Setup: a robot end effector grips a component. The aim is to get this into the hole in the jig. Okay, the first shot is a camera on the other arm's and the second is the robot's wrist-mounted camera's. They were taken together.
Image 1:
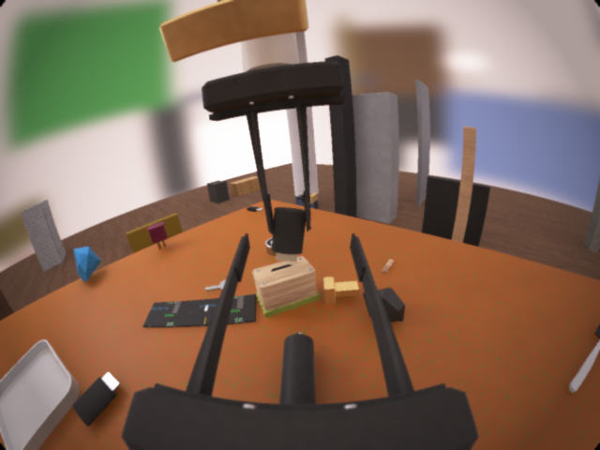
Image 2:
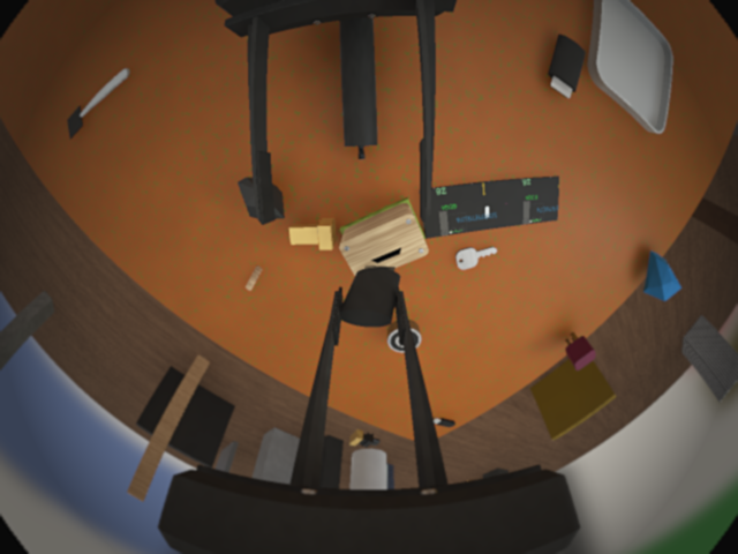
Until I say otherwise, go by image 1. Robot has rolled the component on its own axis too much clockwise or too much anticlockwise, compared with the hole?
clockwise

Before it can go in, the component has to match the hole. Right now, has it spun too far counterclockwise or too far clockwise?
clockwise

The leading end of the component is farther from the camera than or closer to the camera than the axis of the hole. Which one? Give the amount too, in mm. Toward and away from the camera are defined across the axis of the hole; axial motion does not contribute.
farther, 7 mm

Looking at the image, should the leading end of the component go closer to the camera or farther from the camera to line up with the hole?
closer

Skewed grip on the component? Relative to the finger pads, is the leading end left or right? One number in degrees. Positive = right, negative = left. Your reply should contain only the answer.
-12

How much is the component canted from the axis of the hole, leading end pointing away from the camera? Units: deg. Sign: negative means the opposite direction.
-2

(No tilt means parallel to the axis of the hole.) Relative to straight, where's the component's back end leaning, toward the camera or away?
It's leaning away from the camera.

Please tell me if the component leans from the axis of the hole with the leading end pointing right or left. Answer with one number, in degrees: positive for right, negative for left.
-11

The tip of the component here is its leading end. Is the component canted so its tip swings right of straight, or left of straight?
Left
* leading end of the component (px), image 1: (286, 260)
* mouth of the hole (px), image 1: (281, 267)
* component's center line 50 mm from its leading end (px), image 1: (289, 217)
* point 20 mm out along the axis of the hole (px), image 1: (278, 251)
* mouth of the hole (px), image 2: (387, 256)
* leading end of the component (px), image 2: (380, 267)
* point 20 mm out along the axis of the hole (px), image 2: (388, 268)
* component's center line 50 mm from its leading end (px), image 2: (366, 310)
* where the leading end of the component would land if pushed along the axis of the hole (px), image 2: (380, 265)
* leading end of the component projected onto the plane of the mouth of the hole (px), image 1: (286, 263)

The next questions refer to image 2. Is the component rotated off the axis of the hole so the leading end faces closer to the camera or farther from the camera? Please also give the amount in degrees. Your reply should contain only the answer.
closer, 3°

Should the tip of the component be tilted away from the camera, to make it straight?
Yes

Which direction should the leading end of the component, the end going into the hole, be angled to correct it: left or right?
left

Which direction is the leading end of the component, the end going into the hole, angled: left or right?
right
